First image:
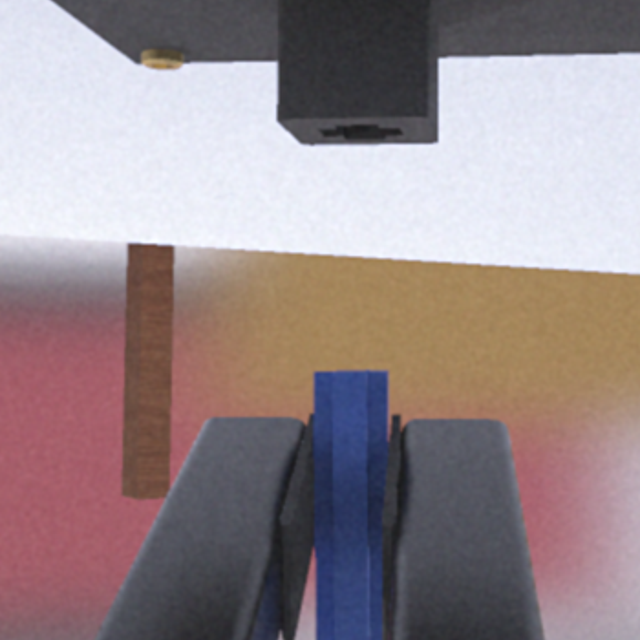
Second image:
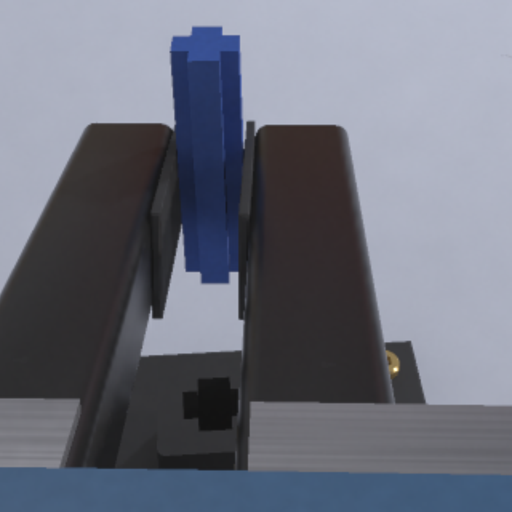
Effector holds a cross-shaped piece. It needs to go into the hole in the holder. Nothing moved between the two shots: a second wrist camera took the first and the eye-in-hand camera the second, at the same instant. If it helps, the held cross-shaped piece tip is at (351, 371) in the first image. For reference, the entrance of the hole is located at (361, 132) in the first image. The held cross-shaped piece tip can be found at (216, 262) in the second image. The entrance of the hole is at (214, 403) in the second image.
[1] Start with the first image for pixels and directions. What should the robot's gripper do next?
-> Tilt the cross-shaped piece's rear end 2 degrees to the near side, pivoting on its tip. Roll it 5 degrees counterclockwise, as seen from its rear end. Move the cross-shaped piece 0.9 mm right and 0.9 mm to the near side. Then slide it straight in.
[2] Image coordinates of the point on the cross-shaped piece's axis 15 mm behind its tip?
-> (352, 515)
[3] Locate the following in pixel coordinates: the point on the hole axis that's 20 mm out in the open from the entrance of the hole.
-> (359, 321)
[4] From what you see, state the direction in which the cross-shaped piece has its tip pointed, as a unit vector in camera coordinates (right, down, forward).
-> [-0.01, -1.00, 0.05]
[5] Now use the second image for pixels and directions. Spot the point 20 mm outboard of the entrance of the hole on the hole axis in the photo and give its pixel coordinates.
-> (210, 297)
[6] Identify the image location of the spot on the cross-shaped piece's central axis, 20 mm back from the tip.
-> (209, 131)
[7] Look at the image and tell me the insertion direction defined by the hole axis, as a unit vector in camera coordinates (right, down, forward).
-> [0.01, 0.87, 0.49]
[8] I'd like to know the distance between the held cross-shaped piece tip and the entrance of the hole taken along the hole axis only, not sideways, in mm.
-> 25.2
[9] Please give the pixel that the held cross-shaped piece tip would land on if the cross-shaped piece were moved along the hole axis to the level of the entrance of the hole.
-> (221, 398)
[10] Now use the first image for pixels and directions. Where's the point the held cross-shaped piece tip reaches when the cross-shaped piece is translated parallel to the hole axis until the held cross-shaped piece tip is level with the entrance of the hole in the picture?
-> (352, 133)
